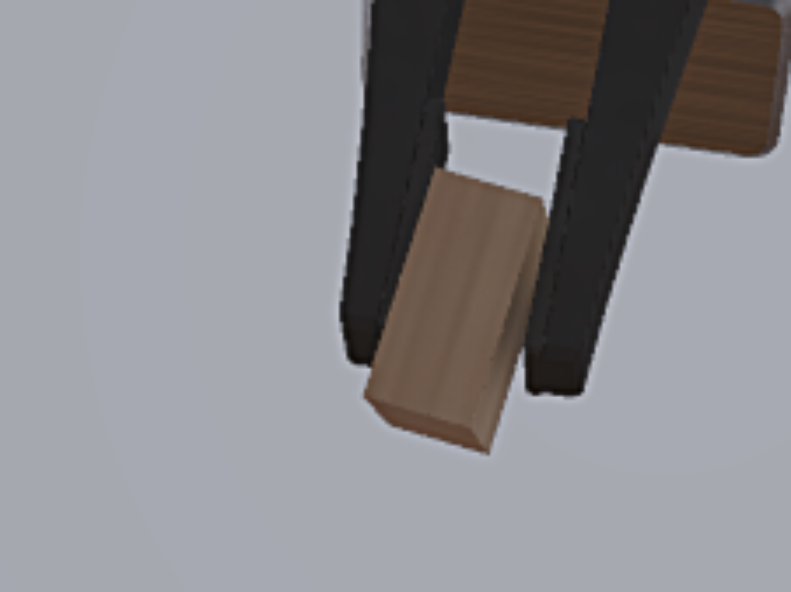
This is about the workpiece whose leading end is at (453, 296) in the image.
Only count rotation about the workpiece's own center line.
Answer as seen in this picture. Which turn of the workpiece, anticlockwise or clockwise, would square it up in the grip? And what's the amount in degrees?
8° anticlockwise
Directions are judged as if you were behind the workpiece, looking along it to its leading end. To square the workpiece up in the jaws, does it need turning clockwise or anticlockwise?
Clockwise
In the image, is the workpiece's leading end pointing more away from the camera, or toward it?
Toward
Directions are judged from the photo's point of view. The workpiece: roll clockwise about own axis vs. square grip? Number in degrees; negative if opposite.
8
